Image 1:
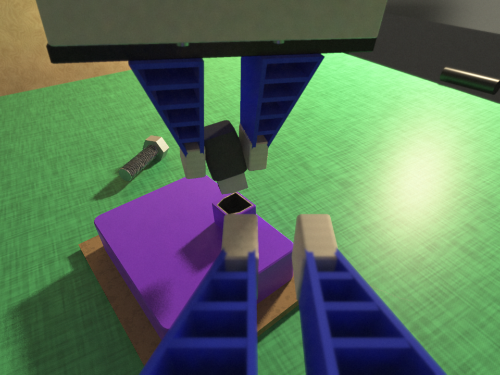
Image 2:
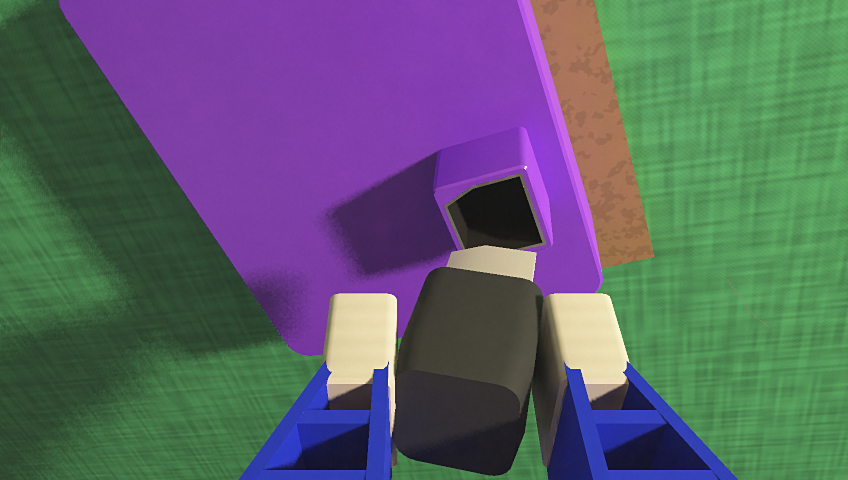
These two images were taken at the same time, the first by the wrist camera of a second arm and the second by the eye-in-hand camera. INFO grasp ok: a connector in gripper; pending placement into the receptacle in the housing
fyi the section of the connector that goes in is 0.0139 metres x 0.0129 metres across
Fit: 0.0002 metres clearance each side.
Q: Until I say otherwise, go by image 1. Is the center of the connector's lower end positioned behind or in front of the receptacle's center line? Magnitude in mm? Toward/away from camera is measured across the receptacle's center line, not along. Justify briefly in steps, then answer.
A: Image 1: tip at (232, 185), receptacle at (233, 204)
Image 2: tip at (490, 282), receptacle at (493, 220)
Let g be the gap along the axis, d the offset away from image 1's camera, and s the offset to the right in image 1
s ≈ 0.3 mm
In image 1 it looks 9.2 mm out along the axis: 0.78 g + 0.63 d = 9.2
In image 2 it looks 9.9 mm out along the axis: 0.58 g - 0.79 d + 0.21 s = 9.9
Solving: g = 13.7 mm, d = -2.4 mm
Final answer: 2.4 mm in front
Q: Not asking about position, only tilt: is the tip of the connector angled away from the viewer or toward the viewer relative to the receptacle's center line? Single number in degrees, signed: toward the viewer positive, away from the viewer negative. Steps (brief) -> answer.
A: If it were straight, the connector would be seen about 54° from end-on
It's seen about 58° from end-on
Its back end leans 58 - 54 = 4° away from the viewer, so its tip points toward the viewer
Final answer: 4
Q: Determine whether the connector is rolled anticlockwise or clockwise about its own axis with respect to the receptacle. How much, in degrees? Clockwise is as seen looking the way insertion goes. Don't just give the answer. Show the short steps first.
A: Across its tip, its midline runs from (219, 189) to (244, 181)
Matched to the receptacle, that would run from (221, 191) to (242, 179)
So it's rolled about 21° clockwise
Final answer: 21° clockwise
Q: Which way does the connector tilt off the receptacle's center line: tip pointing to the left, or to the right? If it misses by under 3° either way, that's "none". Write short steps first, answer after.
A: Tip at (232, 185)
30 mm back along its center line: (216, 130)
If it were straight, that would be at (226, 131)
The difference has a component of 10.5 px to the left
At about 2.25 px/mm, that's 10.5 / 2.25 = 4.7 mm
Its back end leans asin(4.7 / 30) = 9° that way, so its tip points to the right
Final answer: right
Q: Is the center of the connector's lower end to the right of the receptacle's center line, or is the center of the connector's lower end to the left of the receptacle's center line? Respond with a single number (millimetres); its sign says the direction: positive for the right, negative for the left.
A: 0.3
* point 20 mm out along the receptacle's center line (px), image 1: (230, 172)
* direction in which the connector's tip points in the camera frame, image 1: [0.21, 0.81, 0.54]
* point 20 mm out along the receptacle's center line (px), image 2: (492, 298)
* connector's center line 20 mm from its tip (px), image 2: (469, 366)
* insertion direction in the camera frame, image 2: [0.10, -0.60, 0.79]
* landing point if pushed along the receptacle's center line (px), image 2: (491, 231)
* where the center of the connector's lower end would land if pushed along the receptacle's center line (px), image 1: (234, 207)
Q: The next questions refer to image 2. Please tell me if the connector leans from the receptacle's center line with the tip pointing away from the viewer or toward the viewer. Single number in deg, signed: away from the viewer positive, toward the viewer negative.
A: 6
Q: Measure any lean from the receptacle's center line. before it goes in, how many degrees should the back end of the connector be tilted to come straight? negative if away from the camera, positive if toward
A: -6°
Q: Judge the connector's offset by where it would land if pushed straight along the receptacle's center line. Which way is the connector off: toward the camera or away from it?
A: Away from the camera, 2.4 mm.
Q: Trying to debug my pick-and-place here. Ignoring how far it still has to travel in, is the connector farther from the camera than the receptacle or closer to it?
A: Farther
